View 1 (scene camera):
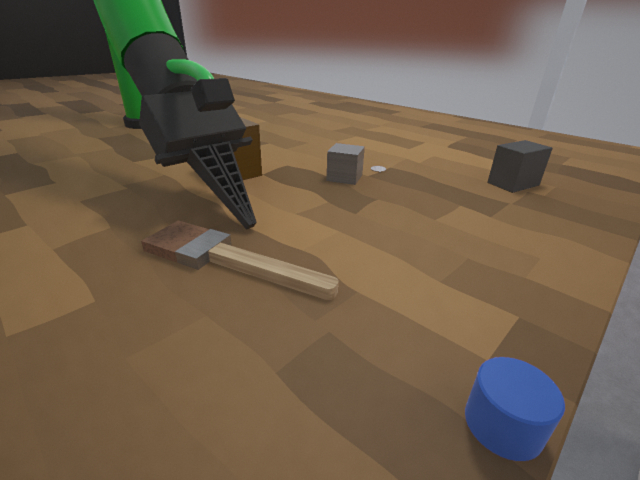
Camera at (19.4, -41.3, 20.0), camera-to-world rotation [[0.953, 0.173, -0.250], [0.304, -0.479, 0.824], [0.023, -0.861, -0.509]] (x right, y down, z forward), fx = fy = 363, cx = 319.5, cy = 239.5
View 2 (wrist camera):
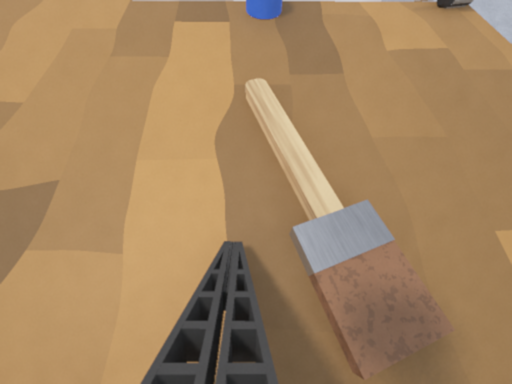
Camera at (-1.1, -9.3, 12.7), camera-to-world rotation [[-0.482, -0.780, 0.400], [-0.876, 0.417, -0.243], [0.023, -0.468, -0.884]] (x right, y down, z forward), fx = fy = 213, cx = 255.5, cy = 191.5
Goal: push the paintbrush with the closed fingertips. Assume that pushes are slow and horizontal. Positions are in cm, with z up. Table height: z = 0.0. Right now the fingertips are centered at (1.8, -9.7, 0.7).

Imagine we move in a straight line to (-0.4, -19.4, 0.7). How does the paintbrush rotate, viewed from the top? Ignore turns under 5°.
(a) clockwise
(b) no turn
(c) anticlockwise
c

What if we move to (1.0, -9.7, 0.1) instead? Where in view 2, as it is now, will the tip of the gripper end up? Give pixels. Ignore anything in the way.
(240, 264)

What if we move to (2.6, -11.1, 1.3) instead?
(248, 222)
